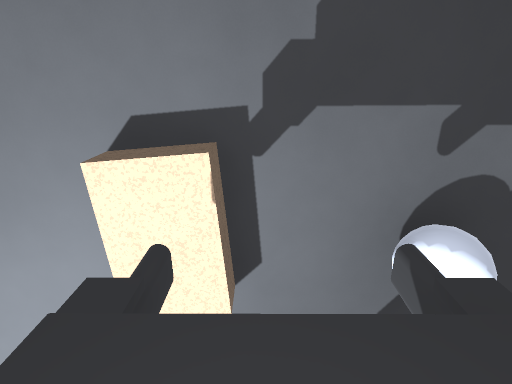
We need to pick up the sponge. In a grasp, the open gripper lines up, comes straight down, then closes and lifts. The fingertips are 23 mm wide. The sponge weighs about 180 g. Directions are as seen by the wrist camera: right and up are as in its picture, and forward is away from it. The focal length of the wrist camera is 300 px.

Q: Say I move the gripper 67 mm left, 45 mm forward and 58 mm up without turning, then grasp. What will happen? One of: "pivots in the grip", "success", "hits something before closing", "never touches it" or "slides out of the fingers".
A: success
